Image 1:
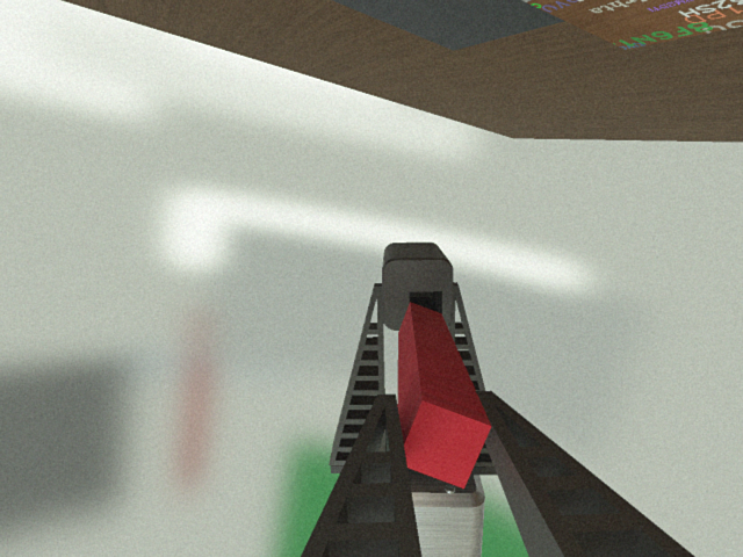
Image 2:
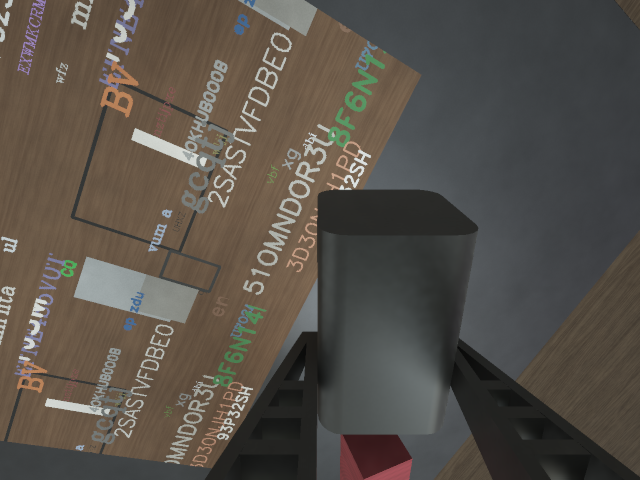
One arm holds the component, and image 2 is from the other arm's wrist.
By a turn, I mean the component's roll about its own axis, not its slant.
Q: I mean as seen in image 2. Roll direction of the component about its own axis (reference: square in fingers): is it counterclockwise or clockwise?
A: counterclockwise
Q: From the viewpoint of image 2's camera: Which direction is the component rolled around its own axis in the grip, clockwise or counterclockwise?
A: counterclockwise
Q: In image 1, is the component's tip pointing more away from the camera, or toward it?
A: away
